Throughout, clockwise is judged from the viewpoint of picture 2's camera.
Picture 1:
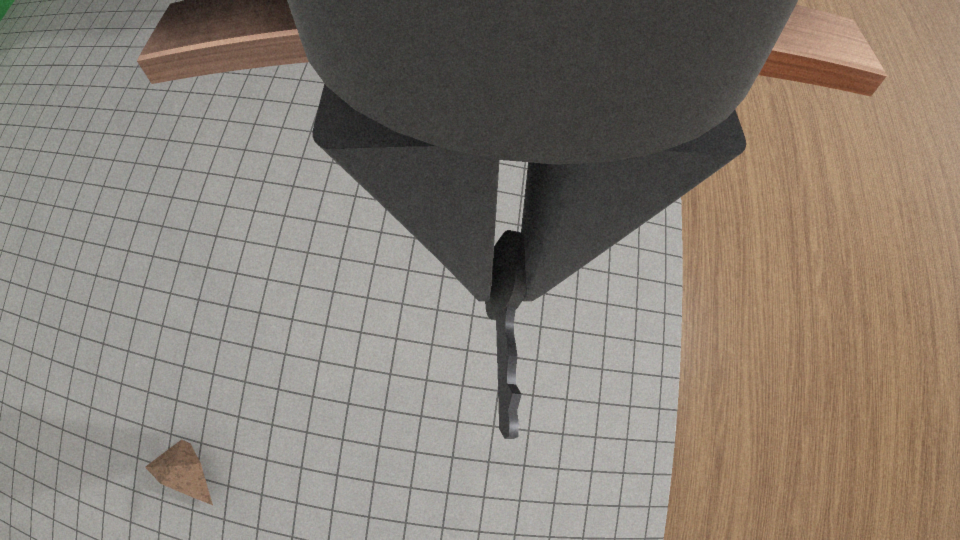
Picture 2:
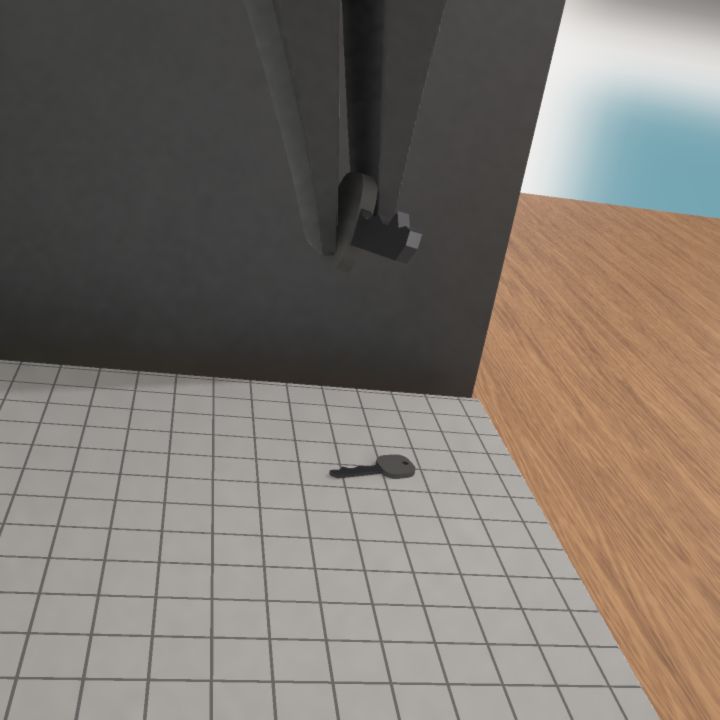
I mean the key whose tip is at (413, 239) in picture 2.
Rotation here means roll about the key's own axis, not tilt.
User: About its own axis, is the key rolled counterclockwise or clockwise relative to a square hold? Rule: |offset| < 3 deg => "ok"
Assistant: clockwise
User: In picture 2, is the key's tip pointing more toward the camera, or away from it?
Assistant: toward
